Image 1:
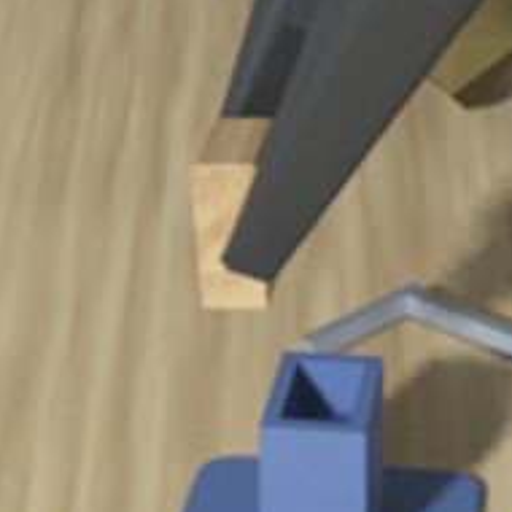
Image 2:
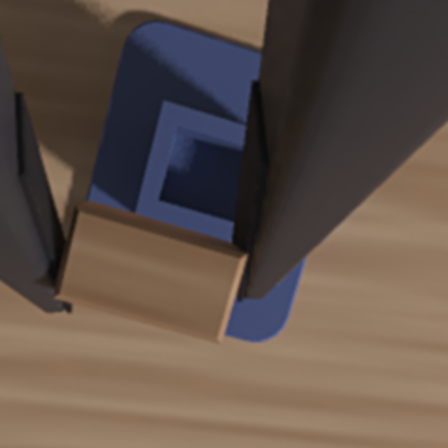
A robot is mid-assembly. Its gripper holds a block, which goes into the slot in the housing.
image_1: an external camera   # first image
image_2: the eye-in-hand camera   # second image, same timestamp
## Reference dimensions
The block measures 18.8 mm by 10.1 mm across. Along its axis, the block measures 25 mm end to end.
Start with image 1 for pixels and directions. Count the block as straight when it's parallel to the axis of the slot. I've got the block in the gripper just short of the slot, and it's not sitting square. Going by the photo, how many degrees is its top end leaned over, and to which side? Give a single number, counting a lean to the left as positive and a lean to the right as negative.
3°

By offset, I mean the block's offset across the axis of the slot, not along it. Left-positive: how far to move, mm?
-11.9 mm

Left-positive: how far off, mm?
11.9 mm

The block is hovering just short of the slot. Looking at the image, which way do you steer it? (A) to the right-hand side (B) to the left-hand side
A

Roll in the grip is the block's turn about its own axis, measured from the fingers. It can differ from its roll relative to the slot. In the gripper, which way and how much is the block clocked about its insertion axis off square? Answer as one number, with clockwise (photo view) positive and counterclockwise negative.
19°

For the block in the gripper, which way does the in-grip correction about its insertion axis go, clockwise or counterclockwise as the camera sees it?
counterclockwise

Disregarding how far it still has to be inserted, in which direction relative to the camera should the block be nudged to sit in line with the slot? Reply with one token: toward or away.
toward

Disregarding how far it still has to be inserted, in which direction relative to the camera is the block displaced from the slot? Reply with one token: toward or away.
away

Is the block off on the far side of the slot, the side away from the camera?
Yes
